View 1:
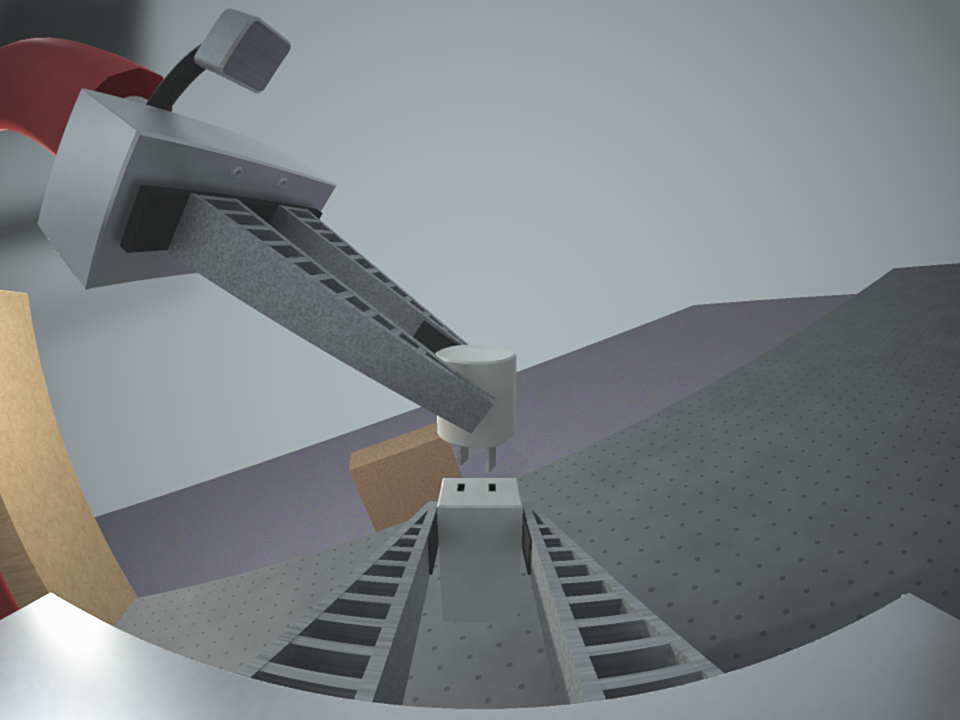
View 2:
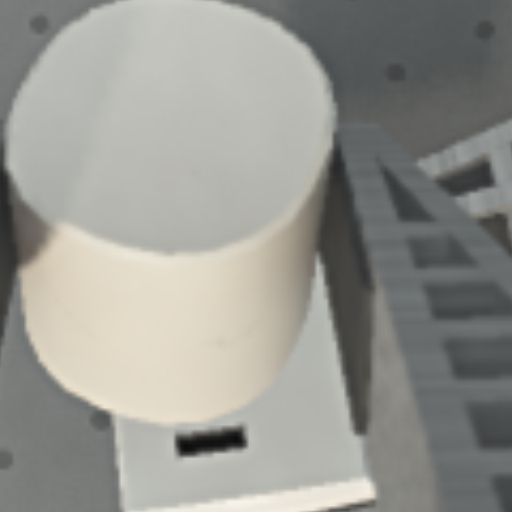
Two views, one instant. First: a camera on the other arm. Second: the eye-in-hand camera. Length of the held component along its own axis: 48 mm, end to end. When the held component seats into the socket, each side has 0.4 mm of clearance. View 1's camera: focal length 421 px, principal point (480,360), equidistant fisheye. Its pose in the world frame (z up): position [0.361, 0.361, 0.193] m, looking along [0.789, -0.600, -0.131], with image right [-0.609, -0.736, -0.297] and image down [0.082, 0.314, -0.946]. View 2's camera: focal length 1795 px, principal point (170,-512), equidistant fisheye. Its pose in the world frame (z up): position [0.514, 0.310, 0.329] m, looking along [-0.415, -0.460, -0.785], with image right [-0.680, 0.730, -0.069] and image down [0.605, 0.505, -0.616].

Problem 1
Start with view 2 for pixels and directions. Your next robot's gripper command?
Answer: Swing the held component's tail end 6 deg left, pivoting on its leading end. Roll it 28 deg counterclockwise, as seen from its tail end. Move the held component 3 mm right. Then push it straight in.
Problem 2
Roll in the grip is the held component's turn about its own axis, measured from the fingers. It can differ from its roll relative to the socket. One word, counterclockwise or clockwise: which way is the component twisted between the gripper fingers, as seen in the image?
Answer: clockwise
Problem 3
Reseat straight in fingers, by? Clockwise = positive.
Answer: -21°
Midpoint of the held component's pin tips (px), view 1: (476,466)
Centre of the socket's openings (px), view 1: (476,487)
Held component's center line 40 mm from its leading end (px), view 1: (475,371)
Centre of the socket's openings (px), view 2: (204,392)
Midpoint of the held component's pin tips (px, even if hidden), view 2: (169,363)
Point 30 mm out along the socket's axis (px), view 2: (176,262)
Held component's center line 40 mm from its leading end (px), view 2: (171,164)
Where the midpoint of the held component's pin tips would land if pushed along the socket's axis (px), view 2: (177,395)
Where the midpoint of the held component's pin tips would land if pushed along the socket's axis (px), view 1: (476,484)
